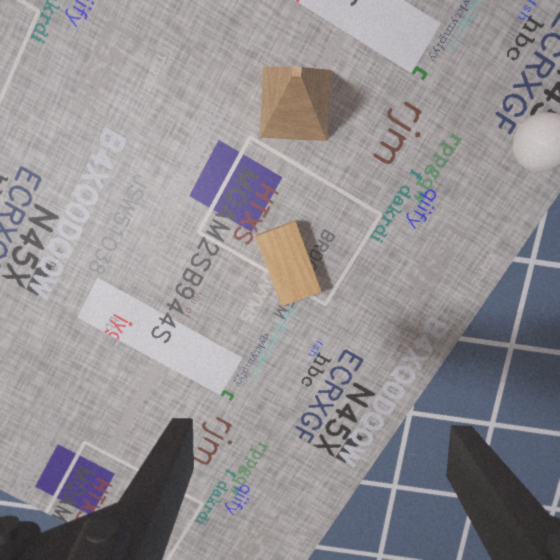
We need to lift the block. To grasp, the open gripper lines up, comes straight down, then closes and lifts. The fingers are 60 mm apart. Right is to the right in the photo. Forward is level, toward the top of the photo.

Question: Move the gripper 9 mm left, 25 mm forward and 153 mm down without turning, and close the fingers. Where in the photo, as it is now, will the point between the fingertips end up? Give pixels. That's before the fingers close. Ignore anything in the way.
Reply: [287, 252]

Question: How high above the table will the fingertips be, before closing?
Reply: 10 mm

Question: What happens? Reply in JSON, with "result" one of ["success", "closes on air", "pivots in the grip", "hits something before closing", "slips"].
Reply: {"result": "success"}

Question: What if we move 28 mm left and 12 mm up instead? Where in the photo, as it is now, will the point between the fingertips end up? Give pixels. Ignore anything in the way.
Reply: [190, 477]

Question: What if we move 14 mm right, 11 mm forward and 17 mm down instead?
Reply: [369, 375]

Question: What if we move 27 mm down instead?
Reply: [314, 398]
